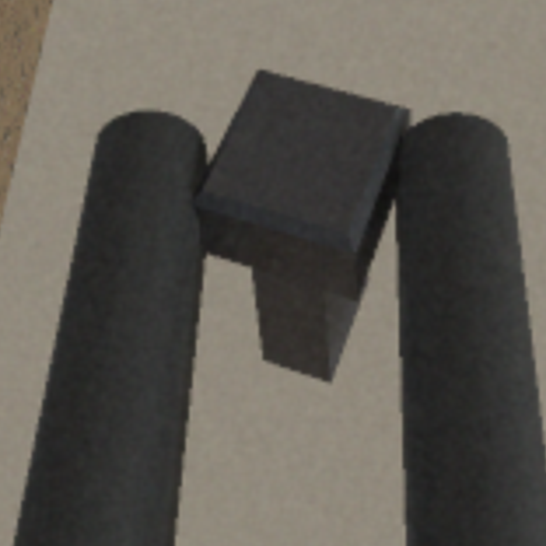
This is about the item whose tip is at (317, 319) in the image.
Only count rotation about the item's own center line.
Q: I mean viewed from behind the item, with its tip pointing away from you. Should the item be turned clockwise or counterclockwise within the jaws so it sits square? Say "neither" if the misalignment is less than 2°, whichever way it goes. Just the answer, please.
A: counterclockwise
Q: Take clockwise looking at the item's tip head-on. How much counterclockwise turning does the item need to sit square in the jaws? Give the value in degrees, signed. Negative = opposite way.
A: -19.7
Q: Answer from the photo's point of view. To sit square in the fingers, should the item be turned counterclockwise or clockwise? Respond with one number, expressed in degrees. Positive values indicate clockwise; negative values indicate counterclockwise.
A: -19.7
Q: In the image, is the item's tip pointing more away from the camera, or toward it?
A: away
